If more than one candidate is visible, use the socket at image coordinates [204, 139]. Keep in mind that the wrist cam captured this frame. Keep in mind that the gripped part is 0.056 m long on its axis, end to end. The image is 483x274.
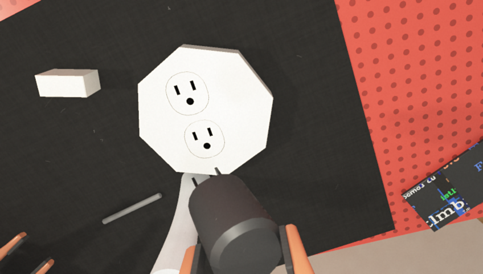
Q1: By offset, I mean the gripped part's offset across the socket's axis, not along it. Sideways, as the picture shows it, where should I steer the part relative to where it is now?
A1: Further left
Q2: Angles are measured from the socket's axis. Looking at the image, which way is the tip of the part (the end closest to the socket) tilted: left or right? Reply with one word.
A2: left
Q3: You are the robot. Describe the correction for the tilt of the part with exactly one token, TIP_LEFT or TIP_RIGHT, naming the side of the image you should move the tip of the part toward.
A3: TIP_RIGHT
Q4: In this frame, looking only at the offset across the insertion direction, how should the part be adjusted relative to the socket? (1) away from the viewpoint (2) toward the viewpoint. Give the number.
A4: 1
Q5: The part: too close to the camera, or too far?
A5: Too close
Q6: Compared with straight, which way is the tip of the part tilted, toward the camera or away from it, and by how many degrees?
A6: Away from the camera, 7°
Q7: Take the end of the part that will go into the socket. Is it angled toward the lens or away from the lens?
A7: Away from the lens
